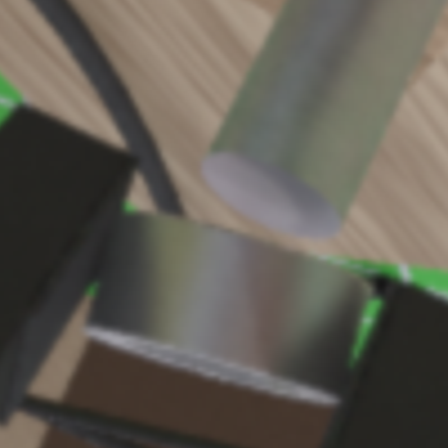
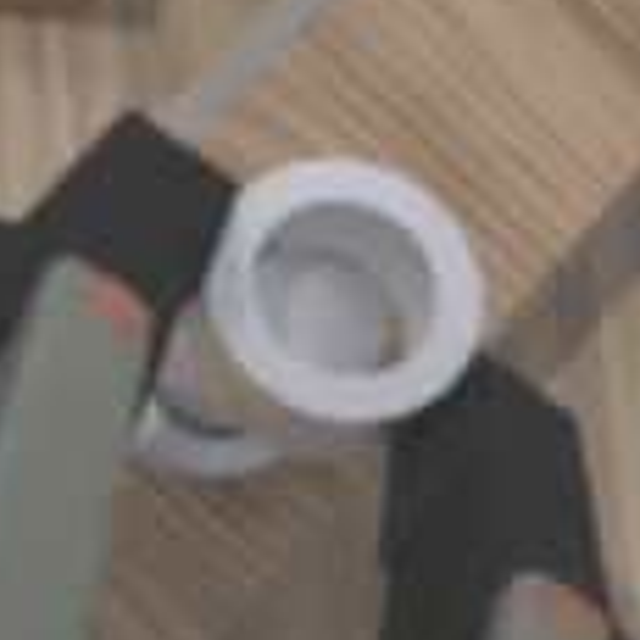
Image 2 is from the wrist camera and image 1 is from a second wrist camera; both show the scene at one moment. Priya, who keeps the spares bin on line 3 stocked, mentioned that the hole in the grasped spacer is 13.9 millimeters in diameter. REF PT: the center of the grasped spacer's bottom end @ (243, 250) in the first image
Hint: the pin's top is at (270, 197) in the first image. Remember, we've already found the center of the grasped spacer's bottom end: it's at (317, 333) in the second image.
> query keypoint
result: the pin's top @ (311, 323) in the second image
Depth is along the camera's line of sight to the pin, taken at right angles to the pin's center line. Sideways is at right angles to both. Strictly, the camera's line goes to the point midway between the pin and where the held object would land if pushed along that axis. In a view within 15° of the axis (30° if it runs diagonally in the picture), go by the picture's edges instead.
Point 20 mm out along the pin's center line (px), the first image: (165, 426)
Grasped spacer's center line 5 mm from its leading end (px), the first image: (226, 314)
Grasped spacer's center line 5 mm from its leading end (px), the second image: (332, 308)
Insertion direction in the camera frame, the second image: [-0.32, 0.11, 0.94]
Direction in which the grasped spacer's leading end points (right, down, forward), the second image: [-0.30, 0.38, 0.88]
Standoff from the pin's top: 5.5 mm
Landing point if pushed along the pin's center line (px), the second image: (300, 340)
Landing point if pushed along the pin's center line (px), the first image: (272, 189)
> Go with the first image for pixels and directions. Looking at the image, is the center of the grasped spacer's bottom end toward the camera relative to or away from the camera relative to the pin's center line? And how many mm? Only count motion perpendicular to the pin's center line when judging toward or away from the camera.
1.7 mm toward
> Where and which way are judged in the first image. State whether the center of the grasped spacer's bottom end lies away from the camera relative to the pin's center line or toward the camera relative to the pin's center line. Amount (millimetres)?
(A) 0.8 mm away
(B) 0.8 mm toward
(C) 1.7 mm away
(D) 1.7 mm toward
D
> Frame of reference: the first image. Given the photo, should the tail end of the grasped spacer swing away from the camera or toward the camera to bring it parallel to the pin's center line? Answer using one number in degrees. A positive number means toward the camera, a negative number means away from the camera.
13
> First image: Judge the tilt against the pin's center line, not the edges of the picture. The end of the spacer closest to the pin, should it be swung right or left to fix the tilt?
It should be swung right.
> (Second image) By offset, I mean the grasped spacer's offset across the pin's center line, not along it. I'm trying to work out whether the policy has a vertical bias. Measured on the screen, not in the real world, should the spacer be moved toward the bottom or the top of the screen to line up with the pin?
Top
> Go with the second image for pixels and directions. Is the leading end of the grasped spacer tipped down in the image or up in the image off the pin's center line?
Down
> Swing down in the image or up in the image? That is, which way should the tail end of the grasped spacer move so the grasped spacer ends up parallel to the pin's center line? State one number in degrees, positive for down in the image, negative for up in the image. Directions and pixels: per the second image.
16
